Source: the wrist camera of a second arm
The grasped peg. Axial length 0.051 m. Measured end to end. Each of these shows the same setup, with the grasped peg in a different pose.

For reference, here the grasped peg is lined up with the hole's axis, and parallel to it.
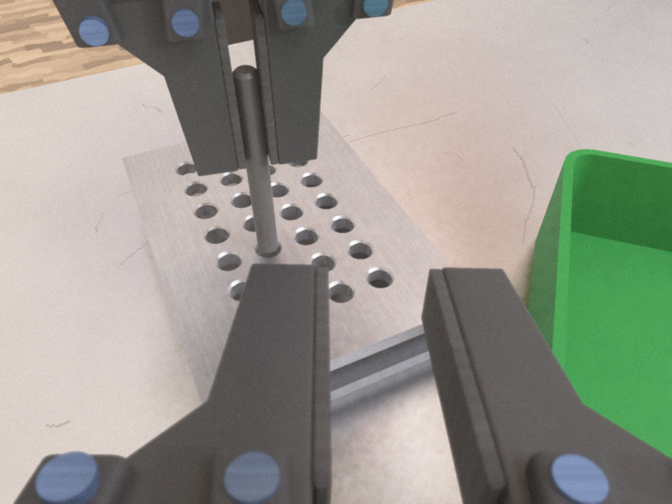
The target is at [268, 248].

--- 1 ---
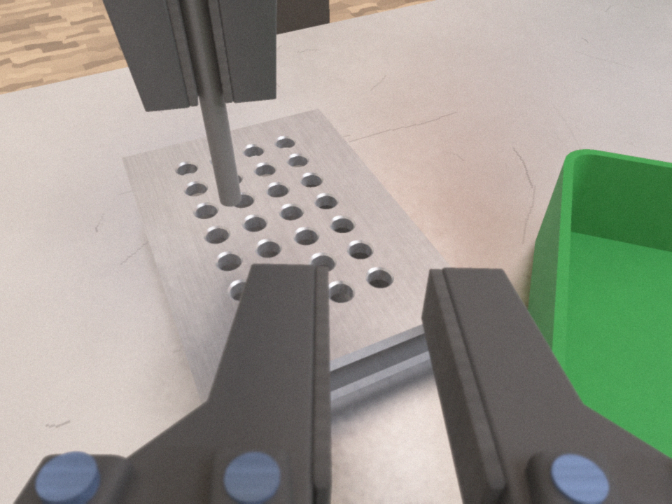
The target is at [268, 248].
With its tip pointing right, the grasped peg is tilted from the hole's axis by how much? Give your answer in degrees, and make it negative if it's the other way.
0

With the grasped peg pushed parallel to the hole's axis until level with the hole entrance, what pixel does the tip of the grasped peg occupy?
[238, 243]

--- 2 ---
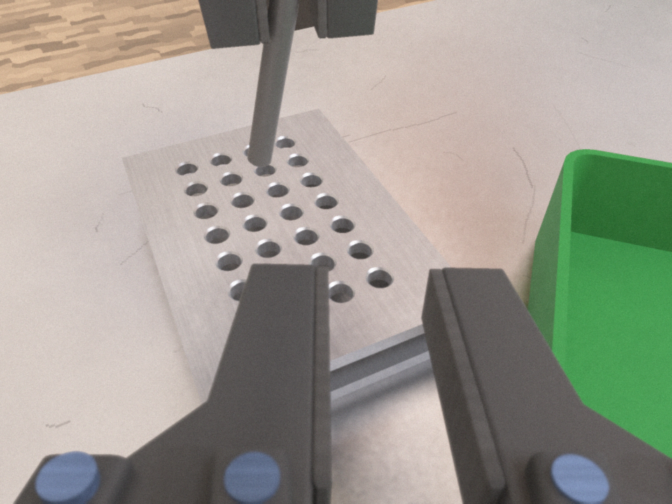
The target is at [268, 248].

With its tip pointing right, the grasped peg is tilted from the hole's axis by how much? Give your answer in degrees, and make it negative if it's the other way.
-13

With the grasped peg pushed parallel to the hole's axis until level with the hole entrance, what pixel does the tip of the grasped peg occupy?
[270, 254]

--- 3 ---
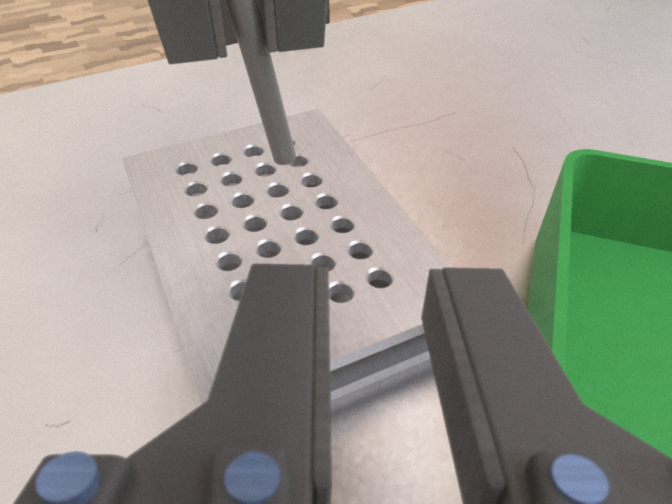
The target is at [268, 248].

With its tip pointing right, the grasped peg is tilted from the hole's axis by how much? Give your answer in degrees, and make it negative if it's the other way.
8

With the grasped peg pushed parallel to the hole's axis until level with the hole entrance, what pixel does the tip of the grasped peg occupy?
[292, 243]

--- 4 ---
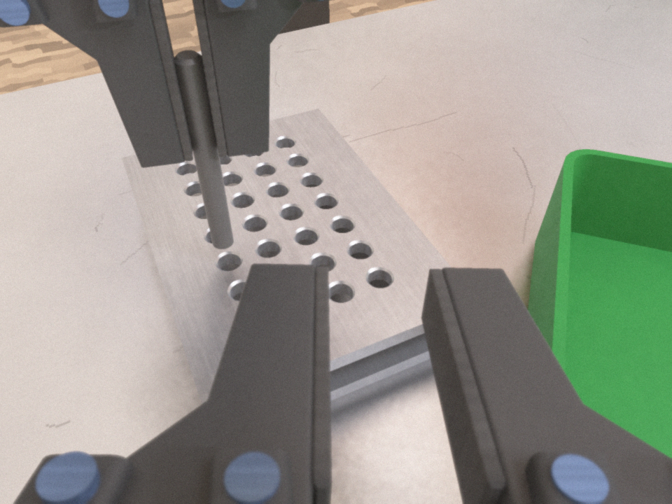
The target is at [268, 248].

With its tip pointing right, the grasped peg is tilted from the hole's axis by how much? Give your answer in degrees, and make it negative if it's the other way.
-1

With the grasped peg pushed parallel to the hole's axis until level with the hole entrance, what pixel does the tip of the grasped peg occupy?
[226, 257]

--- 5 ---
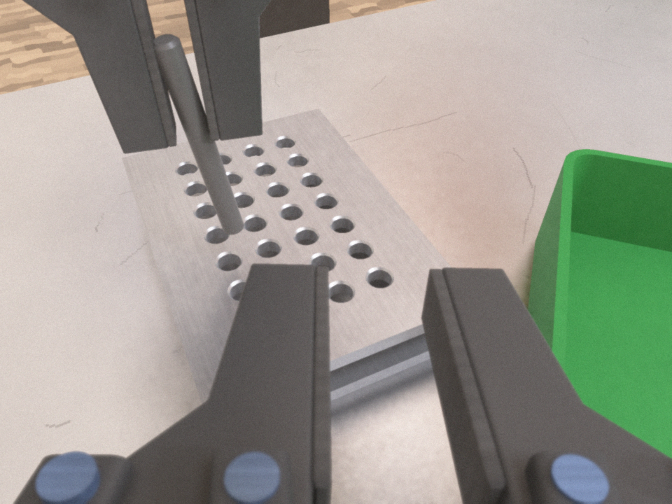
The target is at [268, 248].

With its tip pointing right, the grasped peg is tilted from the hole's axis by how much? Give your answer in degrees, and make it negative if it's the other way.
7

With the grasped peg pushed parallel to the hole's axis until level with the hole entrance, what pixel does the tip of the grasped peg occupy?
[239, 254]

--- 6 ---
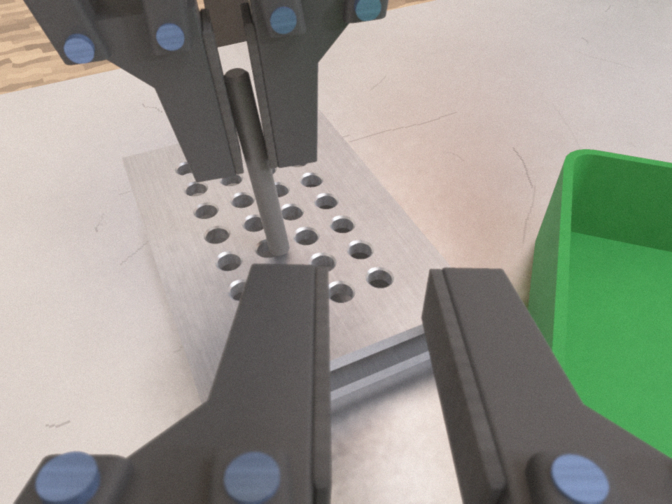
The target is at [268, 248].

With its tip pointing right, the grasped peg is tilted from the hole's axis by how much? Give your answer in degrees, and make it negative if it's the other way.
6

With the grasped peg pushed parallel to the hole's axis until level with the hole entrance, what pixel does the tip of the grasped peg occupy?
[280, 251]

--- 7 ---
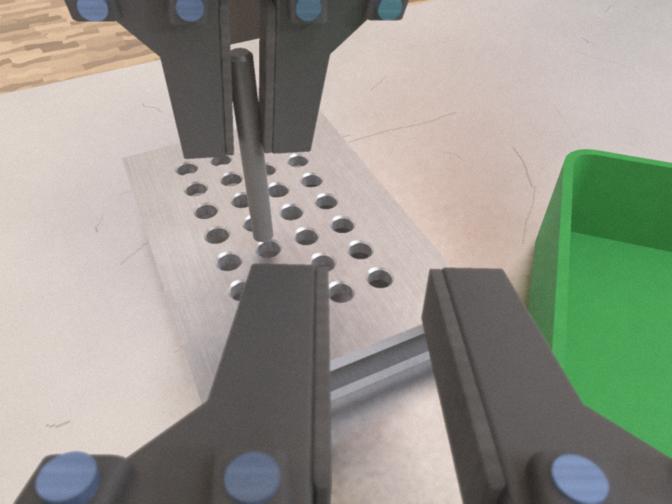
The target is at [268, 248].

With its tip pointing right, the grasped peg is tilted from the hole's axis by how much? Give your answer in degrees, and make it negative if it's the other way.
0

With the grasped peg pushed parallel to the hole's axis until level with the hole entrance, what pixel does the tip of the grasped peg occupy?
[264, 245]
